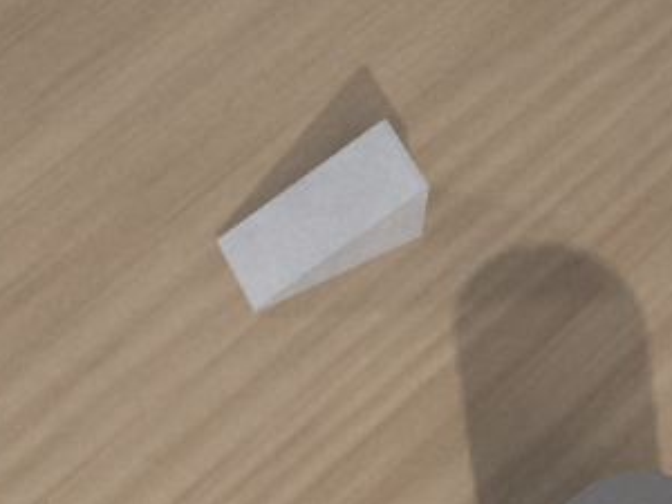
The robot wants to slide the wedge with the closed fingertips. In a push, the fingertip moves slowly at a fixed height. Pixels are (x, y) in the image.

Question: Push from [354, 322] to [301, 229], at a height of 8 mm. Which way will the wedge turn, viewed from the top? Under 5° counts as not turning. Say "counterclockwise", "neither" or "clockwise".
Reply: clockwise
